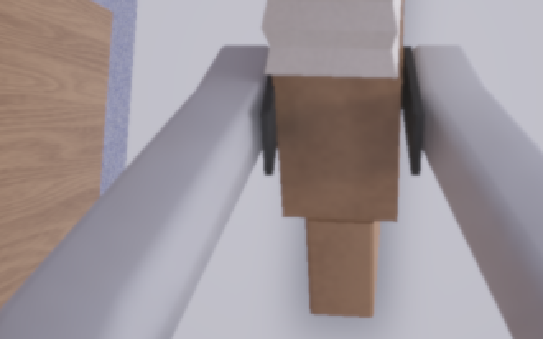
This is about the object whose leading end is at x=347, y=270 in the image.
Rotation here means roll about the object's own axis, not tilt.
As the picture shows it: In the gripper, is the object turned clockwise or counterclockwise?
clockwise
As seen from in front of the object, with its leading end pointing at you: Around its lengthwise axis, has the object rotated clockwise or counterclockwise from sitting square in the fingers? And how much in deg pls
counterclockwise, 5°
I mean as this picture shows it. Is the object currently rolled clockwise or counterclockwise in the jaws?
clockwise
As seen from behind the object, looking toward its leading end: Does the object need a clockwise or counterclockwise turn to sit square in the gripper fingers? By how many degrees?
counterclockwise, 5°
